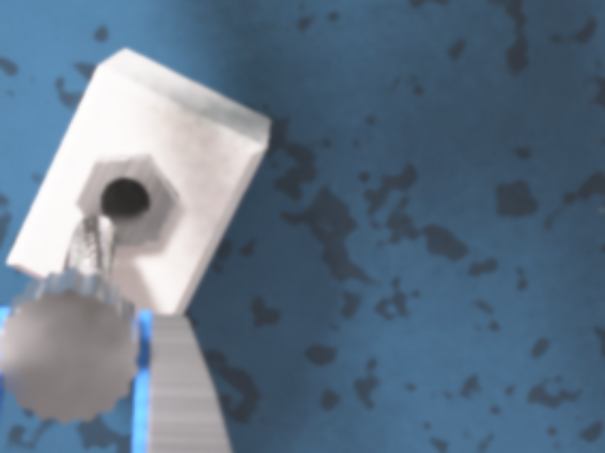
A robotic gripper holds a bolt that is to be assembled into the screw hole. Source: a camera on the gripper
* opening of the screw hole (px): (125, 202)
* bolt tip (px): (94, 235)
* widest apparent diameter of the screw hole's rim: 51 px
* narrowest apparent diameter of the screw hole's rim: 49 px
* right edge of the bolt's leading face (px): (116, 234)
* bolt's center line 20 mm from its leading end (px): (82, 290)
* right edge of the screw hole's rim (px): (150, 202)
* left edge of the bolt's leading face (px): (72, 235)
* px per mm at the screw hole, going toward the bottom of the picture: 7.3
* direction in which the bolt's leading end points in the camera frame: [-0.01, -0.20, 0.98]
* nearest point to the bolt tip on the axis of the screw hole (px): (121, 207)
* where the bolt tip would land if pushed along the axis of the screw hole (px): (98, 229)
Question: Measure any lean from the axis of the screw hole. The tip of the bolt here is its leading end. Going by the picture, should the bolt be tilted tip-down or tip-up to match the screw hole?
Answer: tip-down
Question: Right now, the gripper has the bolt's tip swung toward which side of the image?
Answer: Left
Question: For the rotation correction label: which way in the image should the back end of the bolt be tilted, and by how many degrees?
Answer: Left, 6°
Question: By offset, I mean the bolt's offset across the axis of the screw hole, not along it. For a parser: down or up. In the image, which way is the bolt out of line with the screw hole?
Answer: down
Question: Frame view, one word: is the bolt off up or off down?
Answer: down
